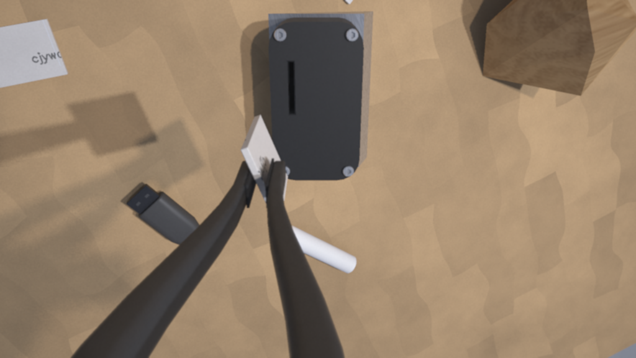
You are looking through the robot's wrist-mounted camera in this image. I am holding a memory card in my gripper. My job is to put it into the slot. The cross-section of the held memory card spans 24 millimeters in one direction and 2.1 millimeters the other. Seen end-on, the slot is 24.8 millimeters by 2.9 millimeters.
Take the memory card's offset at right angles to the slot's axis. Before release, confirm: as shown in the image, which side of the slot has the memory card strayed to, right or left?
Left
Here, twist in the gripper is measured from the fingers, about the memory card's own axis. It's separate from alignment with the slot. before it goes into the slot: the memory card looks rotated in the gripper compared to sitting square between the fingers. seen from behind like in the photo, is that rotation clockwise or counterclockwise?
counterclockwise
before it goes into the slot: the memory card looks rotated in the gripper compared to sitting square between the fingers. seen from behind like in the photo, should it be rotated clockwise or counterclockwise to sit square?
clockwise
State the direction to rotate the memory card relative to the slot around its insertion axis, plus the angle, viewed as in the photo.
clockwise, 21°
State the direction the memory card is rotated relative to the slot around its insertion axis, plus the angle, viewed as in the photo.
counterclockwise, 21°
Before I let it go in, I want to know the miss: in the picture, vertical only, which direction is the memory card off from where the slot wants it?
Down
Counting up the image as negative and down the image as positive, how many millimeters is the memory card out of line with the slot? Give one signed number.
+4.6 mm
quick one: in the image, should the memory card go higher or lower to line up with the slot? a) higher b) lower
a
